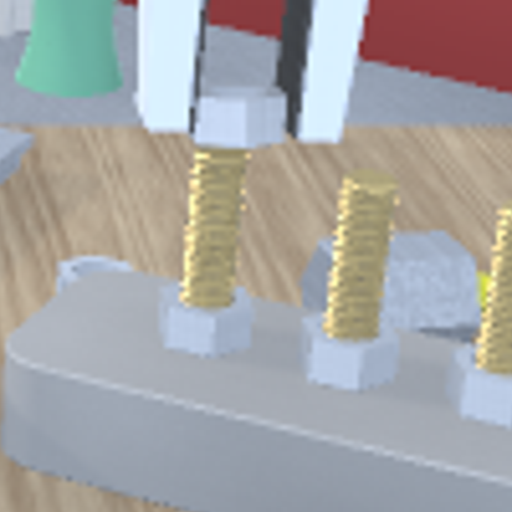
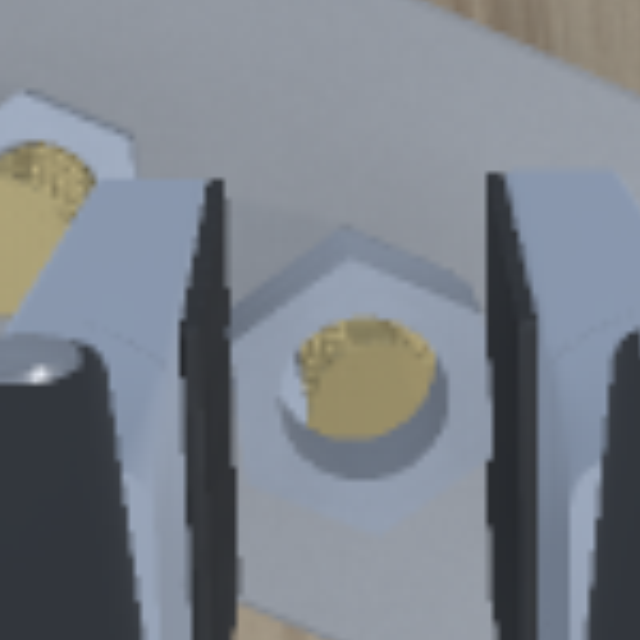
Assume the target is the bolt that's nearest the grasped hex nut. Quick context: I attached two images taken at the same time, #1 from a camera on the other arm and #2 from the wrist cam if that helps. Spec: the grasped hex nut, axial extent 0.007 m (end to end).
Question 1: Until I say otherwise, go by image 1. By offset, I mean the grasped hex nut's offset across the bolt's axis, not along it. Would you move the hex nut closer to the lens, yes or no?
No

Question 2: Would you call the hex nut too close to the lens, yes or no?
Yes

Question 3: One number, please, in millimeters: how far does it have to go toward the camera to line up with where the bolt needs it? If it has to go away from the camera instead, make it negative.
-2.9 mm

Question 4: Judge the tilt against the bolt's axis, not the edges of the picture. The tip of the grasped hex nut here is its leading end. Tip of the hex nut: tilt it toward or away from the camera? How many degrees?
Away, 8°

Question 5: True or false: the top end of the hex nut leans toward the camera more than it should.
False

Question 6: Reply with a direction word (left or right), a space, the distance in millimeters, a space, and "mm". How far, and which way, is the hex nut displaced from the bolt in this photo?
right 1.8 mm

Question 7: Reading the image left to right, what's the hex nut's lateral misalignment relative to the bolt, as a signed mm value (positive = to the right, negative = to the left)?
+1.8 mm

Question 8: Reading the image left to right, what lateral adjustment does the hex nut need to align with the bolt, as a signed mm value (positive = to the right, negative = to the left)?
-1.8 mm
